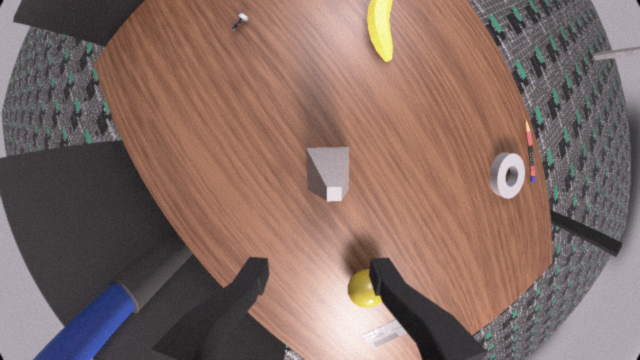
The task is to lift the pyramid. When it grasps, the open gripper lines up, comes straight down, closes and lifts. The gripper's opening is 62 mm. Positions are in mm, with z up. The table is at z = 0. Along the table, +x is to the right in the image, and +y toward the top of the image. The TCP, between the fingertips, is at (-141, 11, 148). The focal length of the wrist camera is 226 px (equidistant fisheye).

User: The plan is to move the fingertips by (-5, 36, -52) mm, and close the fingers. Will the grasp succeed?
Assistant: Yes

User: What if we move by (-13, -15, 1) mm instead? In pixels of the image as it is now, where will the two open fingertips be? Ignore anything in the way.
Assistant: (251, 284) and (347, 287)

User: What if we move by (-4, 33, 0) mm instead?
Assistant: (257, 216) and (367, 217)

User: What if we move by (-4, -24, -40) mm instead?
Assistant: (276, 264) and (352, 265)

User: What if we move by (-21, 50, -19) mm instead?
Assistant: (237, 180) and (334, 180)
